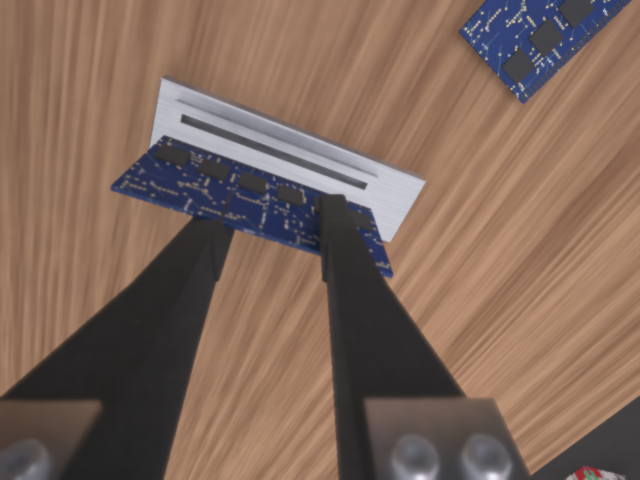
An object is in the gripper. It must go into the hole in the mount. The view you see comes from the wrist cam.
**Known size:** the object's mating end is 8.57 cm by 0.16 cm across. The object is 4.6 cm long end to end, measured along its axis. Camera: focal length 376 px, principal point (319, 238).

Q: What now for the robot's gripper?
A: It's lined up and straight, so slide it straight in.

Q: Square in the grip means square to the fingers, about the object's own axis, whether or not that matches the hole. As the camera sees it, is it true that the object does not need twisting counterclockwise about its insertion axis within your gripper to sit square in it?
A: No
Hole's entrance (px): (279, 154)
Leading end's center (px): (273, 175)
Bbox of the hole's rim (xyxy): [180, 113, 367, 190]
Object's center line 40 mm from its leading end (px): (265, 225)
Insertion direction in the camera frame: [-0.04, -0.53, 0.85]
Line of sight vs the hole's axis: 20°
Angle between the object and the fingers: 0°
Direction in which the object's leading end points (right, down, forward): [-0.04, -0.53, 0.85]
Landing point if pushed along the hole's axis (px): (277, 155)
